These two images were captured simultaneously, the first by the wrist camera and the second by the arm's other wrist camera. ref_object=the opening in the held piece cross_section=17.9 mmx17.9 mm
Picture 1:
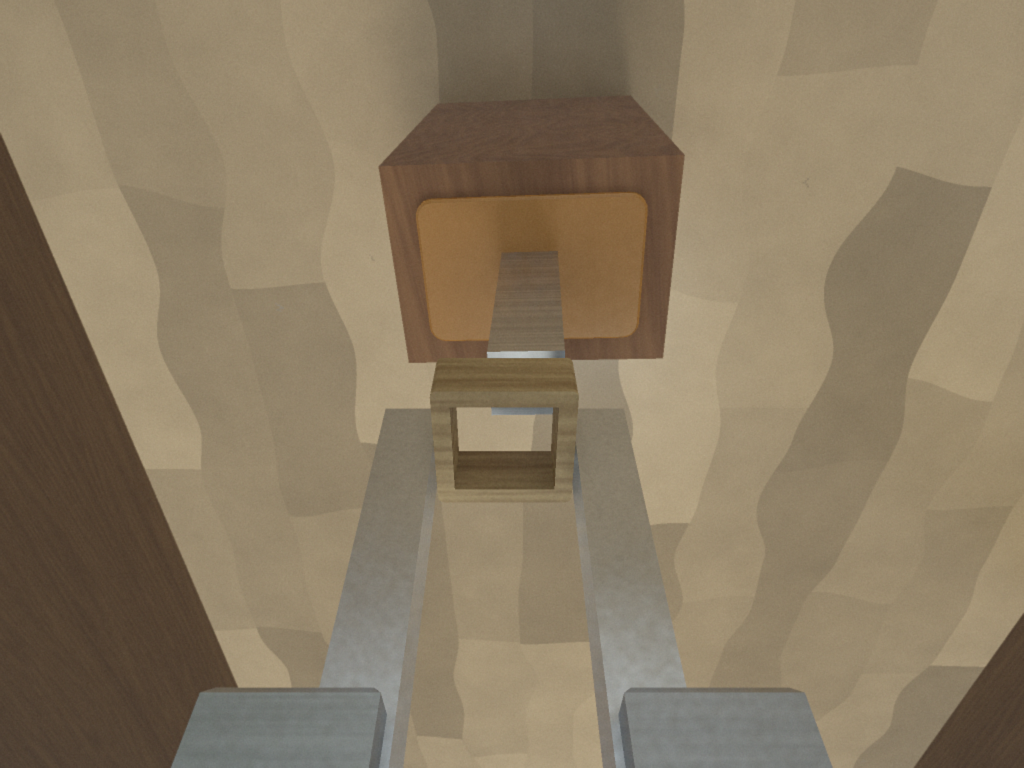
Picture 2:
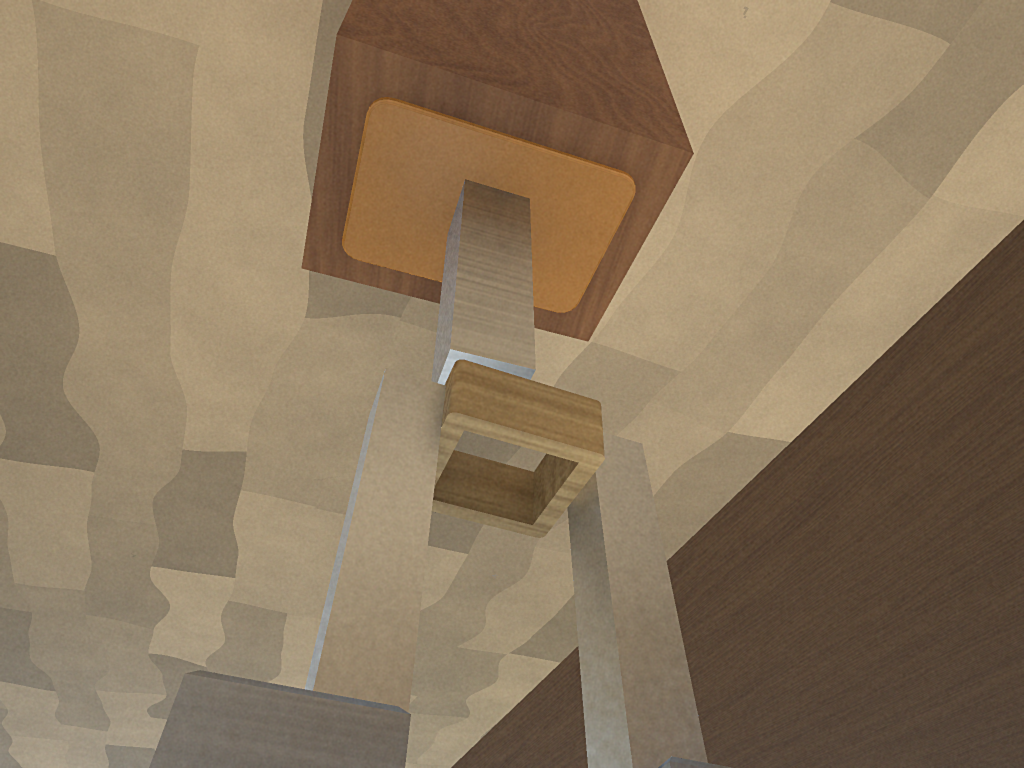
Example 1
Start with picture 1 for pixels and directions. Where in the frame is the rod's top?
(526, 384)
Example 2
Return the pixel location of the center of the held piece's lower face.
(504, 413)
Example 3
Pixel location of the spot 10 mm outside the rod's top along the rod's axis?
(526, 413)
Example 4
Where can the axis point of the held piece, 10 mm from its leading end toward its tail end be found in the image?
(504, 446)
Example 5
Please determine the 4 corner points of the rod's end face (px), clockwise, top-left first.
(487, 351), (564, 350), (564, 414), (491, 415)
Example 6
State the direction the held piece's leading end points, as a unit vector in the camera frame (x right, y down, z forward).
[0.00, -0.54, 0.84]
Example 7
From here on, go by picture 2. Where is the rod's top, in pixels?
(480, 388)
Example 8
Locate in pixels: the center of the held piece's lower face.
(504, 427)
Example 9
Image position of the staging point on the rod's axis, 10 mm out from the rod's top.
(478, 433)
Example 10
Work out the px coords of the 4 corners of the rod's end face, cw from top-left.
(450, 349), (535, 369), (507, 424), (428, 407)
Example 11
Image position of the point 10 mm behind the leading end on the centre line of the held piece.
(501, 475)
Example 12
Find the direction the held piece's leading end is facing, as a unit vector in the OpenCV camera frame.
[0.04, -0.71, 0.71]
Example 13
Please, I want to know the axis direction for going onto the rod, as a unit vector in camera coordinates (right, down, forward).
[0.00, -0.72, 0.70]
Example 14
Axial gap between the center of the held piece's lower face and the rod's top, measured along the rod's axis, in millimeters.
8.4 mm
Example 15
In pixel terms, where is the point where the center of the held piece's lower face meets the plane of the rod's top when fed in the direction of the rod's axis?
(504, 390)
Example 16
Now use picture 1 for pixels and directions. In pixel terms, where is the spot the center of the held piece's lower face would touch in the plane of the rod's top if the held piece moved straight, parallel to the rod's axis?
(506, 388)
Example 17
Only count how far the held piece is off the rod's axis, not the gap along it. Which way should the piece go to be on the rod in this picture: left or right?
right
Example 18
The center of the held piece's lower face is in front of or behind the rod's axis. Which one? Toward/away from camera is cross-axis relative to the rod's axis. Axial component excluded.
Behind
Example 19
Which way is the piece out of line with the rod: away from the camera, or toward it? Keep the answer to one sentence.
It is out of line away from the camera.
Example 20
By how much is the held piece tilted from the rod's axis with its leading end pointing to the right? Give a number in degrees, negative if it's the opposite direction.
-2
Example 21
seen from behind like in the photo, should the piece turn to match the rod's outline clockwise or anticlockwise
anticlockwise
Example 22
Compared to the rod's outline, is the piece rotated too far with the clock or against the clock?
with
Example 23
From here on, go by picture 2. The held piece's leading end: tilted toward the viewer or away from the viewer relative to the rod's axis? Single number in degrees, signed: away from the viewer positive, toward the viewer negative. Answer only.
1
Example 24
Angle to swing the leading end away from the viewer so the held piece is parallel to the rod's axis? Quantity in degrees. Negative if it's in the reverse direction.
-1
